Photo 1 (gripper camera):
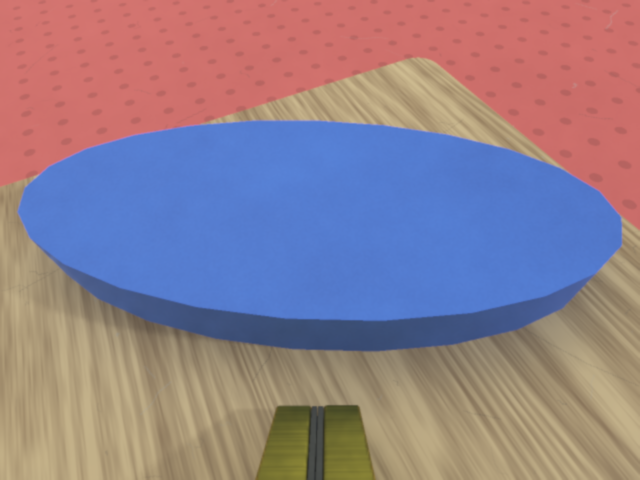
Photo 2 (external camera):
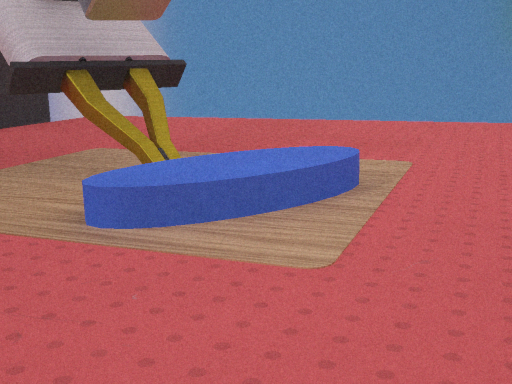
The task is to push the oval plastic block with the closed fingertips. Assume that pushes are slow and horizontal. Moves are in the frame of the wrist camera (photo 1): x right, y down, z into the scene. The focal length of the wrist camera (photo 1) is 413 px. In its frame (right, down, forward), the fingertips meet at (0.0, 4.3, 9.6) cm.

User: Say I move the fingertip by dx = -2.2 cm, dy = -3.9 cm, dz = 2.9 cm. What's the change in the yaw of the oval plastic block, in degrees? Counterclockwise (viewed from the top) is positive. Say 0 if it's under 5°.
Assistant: -16

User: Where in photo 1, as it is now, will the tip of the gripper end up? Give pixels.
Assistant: (246, 252)

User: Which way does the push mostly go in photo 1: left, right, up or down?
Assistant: up

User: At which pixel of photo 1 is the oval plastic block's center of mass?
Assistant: (306, 222)

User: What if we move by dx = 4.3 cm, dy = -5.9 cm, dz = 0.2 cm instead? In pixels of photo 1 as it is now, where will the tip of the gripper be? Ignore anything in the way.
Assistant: (499, 169)
